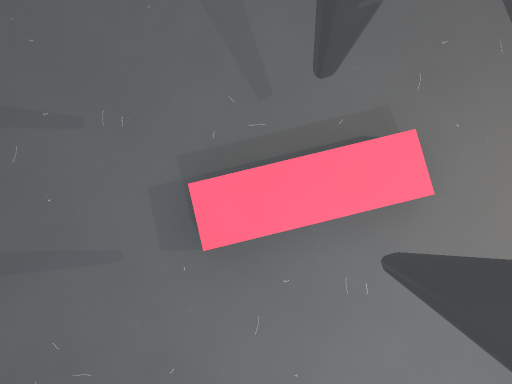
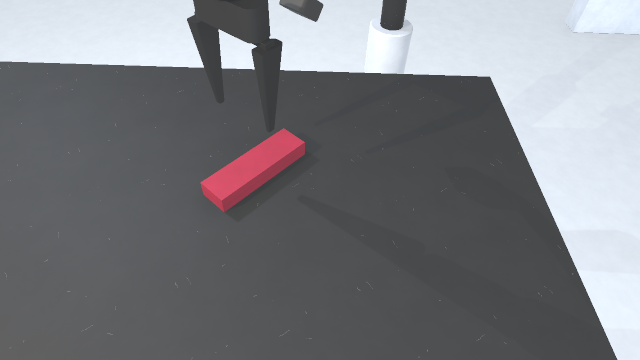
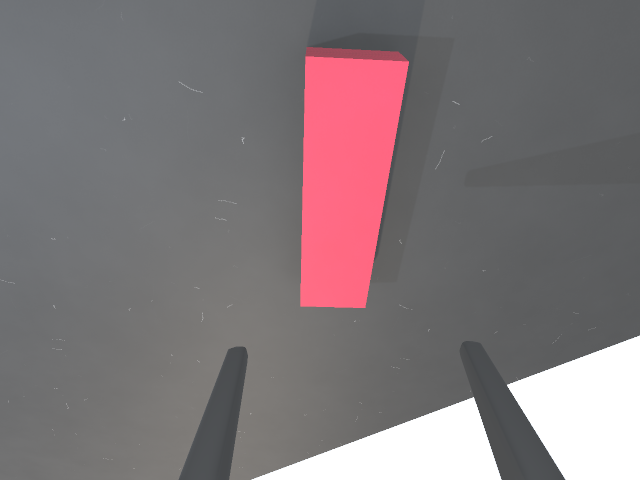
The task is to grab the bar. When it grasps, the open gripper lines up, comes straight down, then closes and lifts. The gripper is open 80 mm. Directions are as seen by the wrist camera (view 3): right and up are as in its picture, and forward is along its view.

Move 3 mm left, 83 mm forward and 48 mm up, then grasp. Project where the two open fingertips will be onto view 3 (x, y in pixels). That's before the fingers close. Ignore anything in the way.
(270, 230) and (402, 227)

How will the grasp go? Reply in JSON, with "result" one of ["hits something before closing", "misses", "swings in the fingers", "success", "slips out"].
{"result": "success"}
